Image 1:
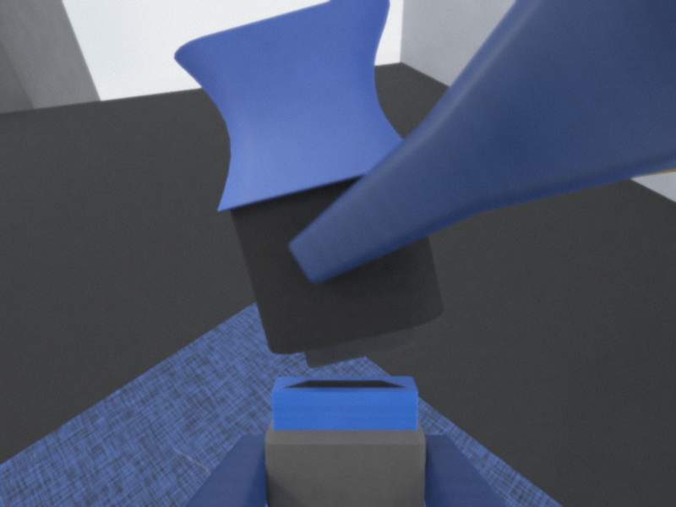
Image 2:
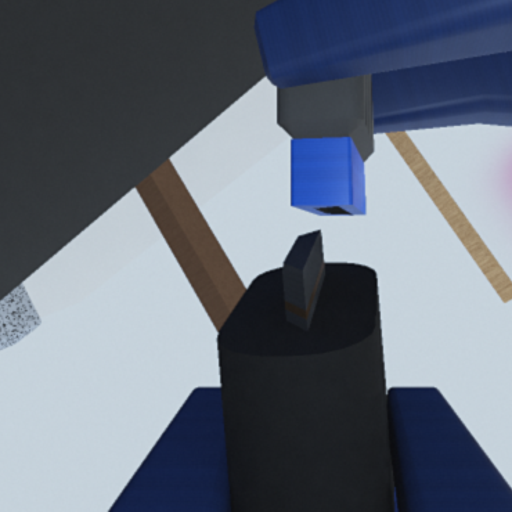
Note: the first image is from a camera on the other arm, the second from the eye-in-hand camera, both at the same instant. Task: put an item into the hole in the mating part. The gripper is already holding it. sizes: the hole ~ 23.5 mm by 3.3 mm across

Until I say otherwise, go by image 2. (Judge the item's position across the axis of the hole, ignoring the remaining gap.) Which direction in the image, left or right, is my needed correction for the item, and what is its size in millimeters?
Right, 4.1 mm
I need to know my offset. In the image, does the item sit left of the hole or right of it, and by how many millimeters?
Left of it, 4.1 mm
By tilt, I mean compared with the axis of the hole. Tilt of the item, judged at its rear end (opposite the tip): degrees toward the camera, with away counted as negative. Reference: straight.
-13°
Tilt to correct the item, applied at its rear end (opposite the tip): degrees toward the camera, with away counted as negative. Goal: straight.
13°
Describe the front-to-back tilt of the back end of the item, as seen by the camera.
Leaning away from the camera
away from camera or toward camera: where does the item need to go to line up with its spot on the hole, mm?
away from camera, 3.1 mm
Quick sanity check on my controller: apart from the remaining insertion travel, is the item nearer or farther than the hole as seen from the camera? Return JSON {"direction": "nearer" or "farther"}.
{"direction": "nearer"}
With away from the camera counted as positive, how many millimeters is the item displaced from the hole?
-3.1 mm
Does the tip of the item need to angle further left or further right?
Further right
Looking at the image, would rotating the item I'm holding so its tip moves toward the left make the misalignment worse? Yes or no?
Yes
